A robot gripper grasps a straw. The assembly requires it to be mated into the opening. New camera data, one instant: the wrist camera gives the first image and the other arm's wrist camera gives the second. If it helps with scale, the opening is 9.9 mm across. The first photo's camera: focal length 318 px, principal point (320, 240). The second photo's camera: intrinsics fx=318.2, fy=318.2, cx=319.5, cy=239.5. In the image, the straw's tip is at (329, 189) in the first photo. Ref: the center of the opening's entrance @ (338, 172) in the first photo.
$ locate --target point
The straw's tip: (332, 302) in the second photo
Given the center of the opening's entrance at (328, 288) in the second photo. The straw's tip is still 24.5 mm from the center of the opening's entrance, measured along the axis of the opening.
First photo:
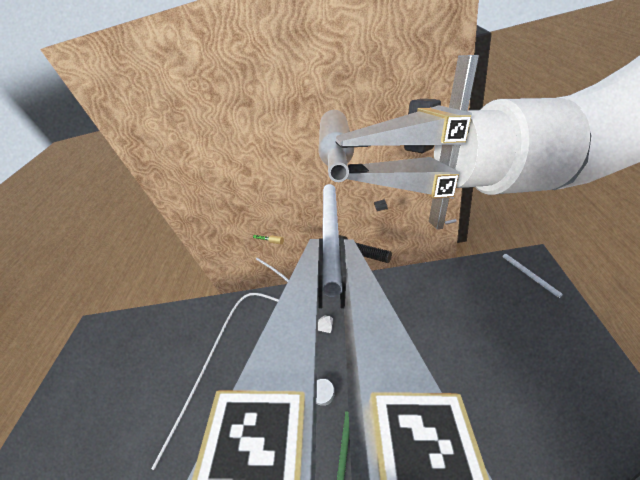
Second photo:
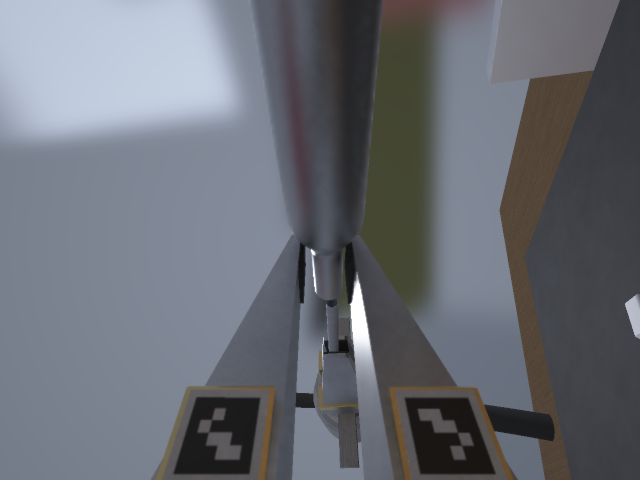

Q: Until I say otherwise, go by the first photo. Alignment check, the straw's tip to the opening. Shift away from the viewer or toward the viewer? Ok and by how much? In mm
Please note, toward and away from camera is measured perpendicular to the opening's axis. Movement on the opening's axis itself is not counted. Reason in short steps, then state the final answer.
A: The first photo: leading end at (329, 189), opening at (338, 172)
The second photo: leading end at (332, 302), opening at (328, 288)
Let g be the gap along the axis, d the offset away from the first photo's camera, and s the offset to the right in the first photo
s ≈ -6.0 mm
In the first photo it looks 9.0 mm out along the axis: 0.34 g + 0.94 d + 0.04 s = 9.0
In the second photo it looks 7.7 mm out along the axis: 0.52 g + 0.09 d + 0.85 s = 7.7
Solving: g = 24.4 mm, d = 1.0 mm
=> 1.0 mm toward
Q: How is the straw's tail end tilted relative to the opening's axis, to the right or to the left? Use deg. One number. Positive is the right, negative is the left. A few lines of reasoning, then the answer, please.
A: Leading end at (329, 189)
50 mm back along its center line: (330, 235)
If it were straight, that would be at (330, 235)
The difference has a component of 0.0 px to the left
At about 2.34 px/mm, that's 0.0 / 2.34 = 0.0 mm
Its tail end leans asin(0.0 / 50) = 0° that way
=> 0
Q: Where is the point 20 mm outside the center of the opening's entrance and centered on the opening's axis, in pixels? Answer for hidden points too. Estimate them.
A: (339, 184)
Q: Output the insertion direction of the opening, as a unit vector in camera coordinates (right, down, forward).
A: [0.01, -0.53, 0.85]
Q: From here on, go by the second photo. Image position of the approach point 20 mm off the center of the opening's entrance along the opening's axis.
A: (329, 308)
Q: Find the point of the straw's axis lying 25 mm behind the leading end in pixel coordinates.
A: (332, 322)
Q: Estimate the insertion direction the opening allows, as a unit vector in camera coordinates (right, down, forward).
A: [-0.04, -0.64, -0.77]
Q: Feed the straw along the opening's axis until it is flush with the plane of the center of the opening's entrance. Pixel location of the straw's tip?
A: (331, 277)
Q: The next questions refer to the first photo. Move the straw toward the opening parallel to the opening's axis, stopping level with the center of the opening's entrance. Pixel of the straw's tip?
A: (329, 174)
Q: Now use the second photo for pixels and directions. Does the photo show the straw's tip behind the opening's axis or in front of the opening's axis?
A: Behind
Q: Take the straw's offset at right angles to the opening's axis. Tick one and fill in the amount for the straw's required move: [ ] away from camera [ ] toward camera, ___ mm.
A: Toward camera, 5.9 mm
